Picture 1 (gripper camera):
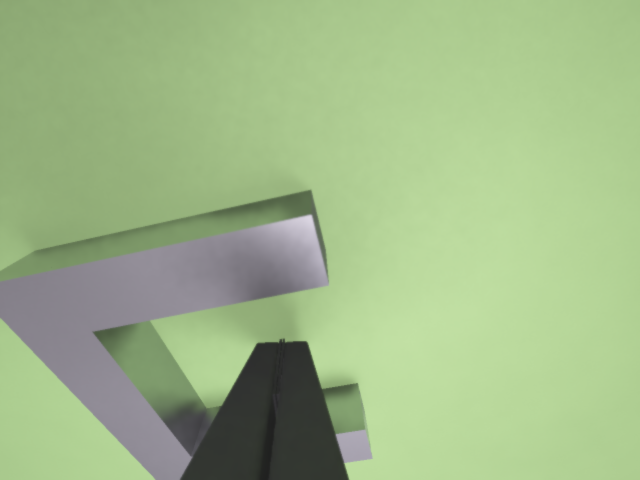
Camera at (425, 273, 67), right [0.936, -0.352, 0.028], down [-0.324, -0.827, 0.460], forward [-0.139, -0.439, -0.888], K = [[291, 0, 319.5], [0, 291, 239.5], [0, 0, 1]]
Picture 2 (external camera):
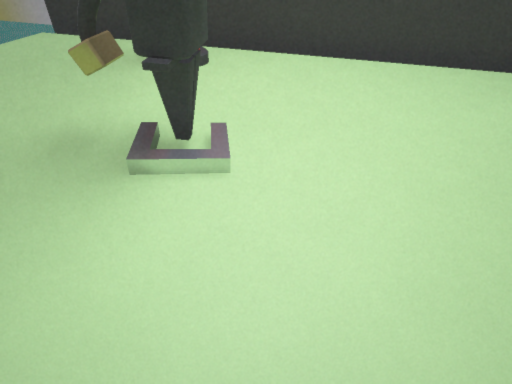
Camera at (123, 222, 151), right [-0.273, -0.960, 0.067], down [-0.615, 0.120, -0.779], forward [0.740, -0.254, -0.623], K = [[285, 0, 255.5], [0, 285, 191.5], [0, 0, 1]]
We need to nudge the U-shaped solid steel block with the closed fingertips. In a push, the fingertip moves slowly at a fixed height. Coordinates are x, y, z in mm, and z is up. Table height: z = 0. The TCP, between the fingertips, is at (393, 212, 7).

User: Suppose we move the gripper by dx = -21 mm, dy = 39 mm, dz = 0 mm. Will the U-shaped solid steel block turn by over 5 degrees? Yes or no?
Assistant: Yes

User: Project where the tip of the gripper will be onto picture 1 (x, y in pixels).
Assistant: (136, 272)

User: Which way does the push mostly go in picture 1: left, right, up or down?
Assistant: left

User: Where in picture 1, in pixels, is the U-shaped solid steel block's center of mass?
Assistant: (199, 371)

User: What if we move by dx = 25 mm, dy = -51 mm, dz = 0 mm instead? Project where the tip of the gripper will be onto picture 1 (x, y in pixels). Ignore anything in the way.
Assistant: (407, 430)

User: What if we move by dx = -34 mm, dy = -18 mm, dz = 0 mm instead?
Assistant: (211, 419)
